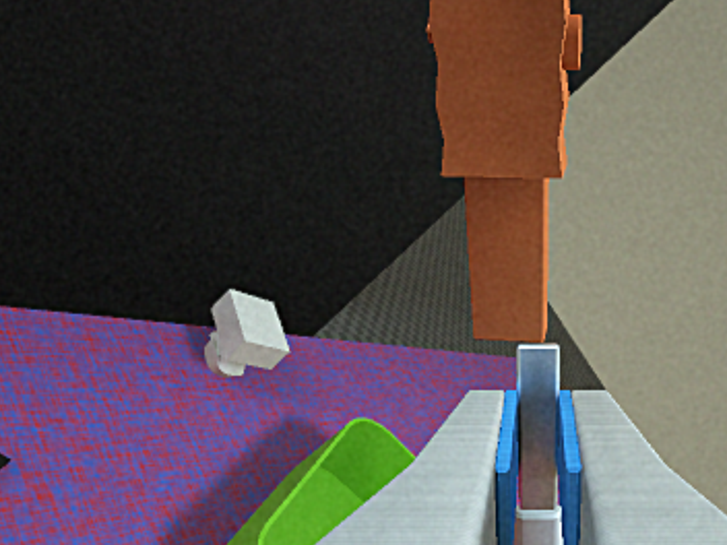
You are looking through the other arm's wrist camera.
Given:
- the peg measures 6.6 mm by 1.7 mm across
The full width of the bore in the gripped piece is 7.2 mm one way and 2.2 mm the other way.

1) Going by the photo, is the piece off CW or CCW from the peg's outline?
It's off 6.2° CW.

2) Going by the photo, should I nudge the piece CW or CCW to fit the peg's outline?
Nudge it 6.2° CCW.

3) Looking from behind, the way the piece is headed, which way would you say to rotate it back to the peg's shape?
Counterclockwise.

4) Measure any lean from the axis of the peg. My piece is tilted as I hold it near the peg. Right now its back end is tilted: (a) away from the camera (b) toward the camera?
b

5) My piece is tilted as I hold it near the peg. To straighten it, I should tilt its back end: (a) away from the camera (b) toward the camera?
a

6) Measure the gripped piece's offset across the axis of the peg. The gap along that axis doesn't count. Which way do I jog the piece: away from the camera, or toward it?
toward

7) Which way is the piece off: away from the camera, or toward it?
away

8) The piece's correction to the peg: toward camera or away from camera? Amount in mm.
Toward camera, 3.4 mm.

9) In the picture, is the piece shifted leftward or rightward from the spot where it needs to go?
It's shifted leftward.

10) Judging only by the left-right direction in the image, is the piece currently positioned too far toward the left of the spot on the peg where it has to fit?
Yes
